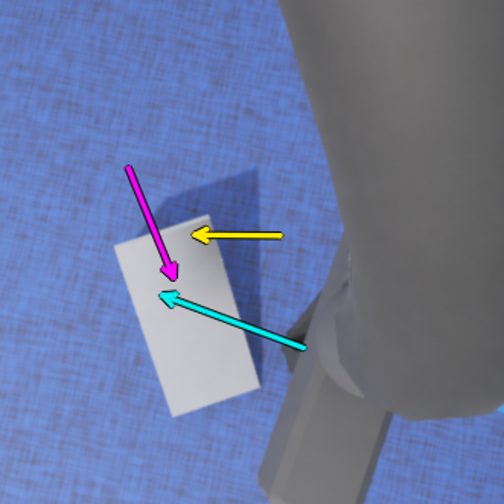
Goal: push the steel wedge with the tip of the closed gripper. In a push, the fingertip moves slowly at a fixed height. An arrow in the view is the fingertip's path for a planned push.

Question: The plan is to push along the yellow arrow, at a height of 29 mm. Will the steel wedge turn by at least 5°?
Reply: Yes.
